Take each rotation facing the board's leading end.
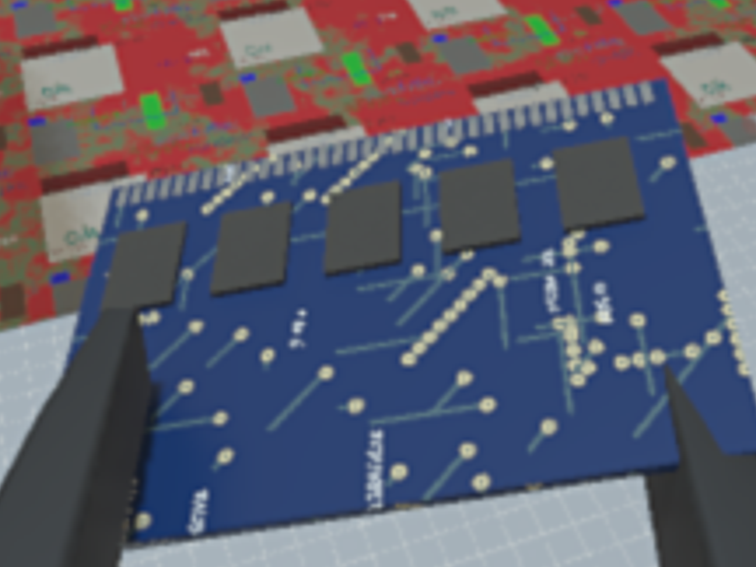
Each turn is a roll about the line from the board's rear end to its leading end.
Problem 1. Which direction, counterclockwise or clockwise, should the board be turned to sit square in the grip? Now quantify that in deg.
counterclockwise, 16 degrees

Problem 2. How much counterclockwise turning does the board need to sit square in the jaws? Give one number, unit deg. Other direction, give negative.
16
